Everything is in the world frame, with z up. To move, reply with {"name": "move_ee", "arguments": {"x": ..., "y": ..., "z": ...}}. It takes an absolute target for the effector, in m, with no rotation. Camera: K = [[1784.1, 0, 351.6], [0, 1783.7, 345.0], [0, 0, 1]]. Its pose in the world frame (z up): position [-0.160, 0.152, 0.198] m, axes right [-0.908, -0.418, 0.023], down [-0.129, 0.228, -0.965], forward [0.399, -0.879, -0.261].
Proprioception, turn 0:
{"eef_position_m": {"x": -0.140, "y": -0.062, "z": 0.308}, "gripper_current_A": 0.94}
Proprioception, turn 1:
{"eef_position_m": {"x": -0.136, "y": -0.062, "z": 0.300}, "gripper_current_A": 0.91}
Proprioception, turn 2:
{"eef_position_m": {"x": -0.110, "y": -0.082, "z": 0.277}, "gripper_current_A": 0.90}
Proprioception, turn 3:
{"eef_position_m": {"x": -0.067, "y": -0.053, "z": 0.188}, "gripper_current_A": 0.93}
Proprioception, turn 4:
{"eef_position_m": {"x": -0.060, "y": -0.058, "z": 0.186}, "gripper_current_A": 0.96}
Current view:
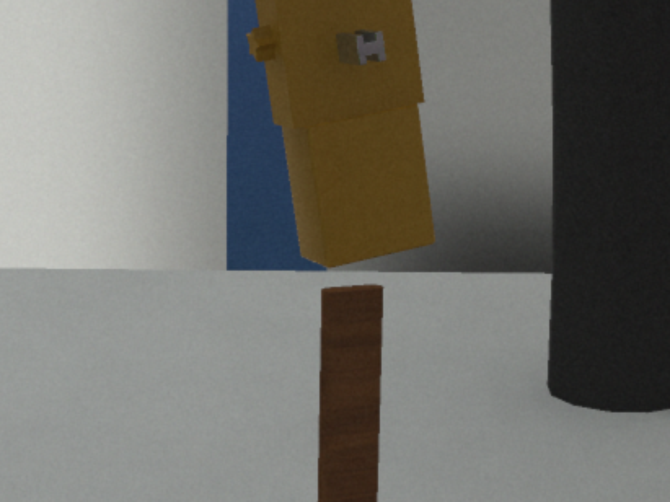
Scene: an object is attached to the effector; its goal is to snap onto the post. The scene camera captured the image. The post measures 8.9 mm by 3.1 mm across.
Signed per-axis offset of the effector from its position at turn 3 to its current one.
{"x": 0.007, "y": -0.005, "z": -0.002}

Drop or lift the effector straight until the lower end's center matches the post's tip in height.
{"name": "move_ee", "arguments": {"x": -0.060, "y": -0.058, "z": 0.180}}
